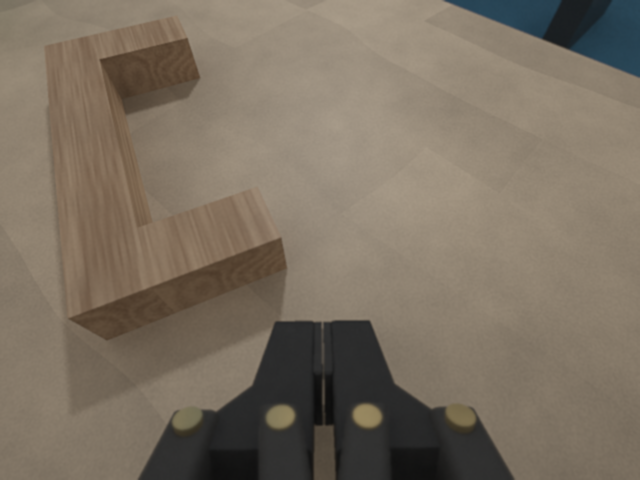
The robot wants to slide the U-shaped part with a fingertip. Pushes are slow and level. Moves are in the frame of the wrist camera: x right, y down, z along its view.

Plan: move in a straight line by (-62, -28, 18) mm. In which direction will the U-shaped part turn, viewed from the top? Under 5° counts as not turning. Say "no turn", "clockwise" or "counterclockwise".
clockwise

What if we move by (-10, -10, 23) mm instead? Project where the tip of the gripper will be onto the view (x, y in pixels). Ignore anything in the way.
(290, 291)
